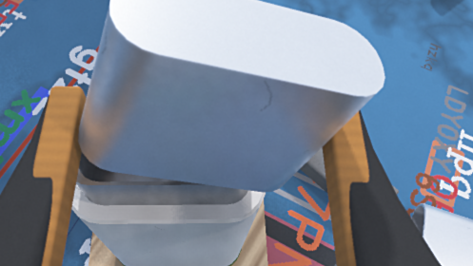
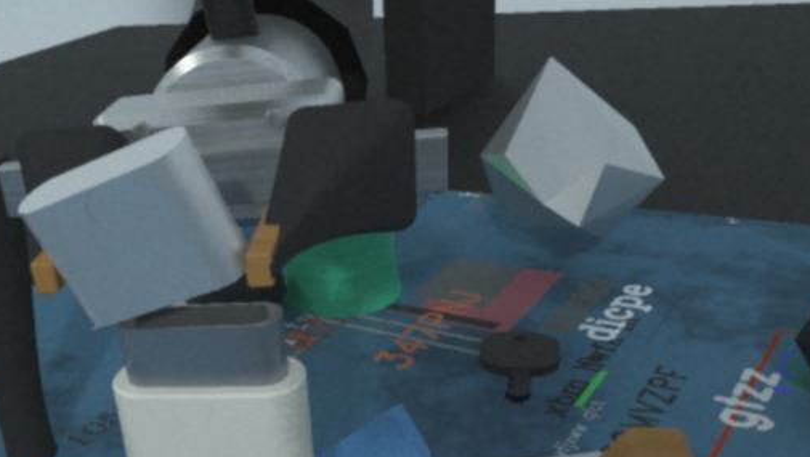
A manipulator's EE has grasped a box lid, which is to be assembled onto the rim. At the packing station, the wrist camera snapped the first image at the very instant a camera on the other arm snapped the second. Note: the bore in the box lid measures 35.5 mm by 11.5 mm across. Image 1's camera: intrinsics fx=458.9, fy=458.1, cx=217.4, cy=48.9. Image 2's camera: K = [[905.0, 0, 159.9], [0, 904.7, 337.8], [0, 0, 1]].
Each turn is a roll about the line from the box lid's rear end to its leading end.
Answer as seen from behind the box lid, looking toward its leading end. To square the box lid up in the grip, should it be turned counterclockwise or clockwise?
clockwise
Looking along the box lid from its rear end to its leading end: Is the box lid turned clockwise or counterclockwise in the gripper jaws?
counterclockwise
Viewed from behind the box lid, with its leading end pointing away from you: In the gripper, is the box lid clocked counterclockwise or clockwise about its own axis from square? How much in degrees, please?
counterclockwise, 2°
